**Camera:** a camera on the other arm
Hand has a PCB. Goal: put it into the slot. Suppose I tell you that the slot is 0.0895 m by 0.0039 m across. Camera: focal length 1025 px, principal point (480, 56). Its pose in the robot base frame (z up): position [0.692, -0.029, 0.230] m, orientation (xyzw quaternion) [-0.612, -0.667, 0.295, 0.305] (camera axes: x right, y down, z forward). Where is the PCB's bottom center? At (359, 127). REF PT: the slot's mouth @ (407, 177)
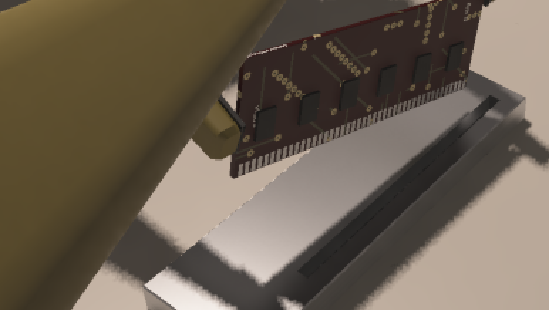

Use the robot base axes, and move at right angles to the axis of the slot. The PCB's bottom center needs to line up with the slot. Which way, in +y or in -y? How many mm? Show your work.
Move right ≈ 13.5 mm, along [-0.15, 0.99, 0.00]
Move away from the camera ≈ -2.0 mm, along [-0.99, -0.15, 0.00]
y: 13.5 × 0.99 + -2.0 × -0.15 = 13.7 mm
=> 13.7 mm +y
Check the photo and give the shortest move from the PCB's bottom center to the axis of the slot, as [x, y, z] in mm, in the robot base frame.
[-0.1, 13.7, 0.0]
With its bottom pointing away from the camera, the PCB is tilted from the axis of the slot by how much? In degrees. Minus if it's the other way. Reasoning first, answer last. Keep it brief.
Bottom at (359, 127)
30 mm back along its center line: (374, 34)
If it were straight, that would be at (356, 45)
The difference has a component of 13.1 px away from the camera
At about 2.36 px/mm, that's 13.1 / 2.36 = 5.6 mm
Its back end leans asin(5.6 / 30) = 11° that way, so its bottom points toward the camera
=> -11
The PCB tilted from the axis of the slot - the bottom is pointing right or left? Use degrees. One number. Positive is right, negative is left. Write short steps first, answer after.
Bottom at (359, 127)
30 mm back along its center line: (374, 34)
If it were straight, that would be at (356, 45)
The difference has a component of 18.2 px right
At about 3.78 px/mm, that's 18.2 / 3.78 = 4.8 mm
Its back end leans asin(4.8 / 30) = 9° that way, so its bottom points left
=> -9
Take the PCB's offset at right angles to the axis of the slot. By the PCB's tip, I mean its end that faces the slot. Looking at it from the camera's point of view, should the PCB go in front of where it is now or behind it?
front
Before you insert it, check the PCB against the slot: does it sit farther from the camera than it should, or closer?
Farther
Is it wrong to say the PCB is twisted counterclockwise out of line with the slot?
Yes
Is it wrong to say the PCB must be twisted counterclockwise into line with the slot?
No
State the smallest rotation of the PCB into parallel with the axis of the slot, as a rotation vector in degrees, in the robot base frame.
[8, 12, 0]
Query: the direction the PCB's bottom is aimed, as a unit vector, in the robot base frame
[0.21, -0.13, -0.97]
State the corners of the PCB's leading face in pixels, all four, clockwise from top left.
(236, 173), (456, 88), (460, 90), (240, 176)
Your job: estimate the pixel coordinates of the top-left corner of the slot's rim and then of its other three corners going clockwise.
(296, 271), (490, 94), (500, 100), (307, 278)
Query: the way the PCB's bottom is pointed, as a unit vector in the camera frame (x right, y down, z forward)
[-0.19, 0.87, 0.46]
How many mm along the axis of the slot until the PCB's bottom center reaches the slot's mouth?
18.8 mm
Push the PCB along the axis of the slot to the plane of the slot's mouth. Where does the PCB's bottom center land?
(361, 174)
